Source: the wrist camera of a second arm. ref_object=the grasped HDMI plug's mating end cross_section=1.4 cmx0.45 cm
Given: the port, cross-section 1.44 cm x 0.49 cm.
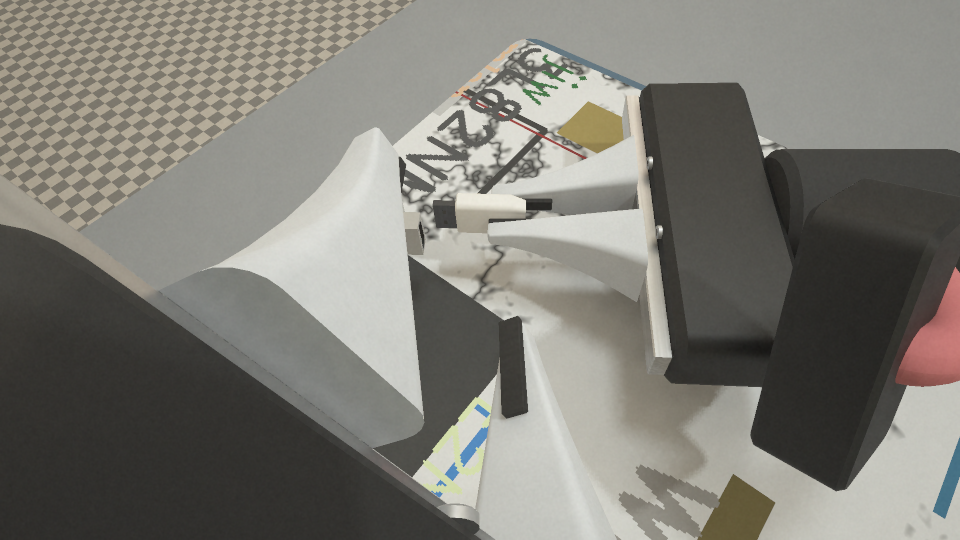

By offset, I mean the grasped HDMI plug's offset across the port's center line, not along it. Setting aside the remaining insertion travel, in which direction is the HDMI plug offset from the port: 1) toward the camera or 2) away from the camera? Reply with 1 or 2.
2

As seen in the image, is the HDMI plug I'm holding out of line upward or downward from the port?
upward
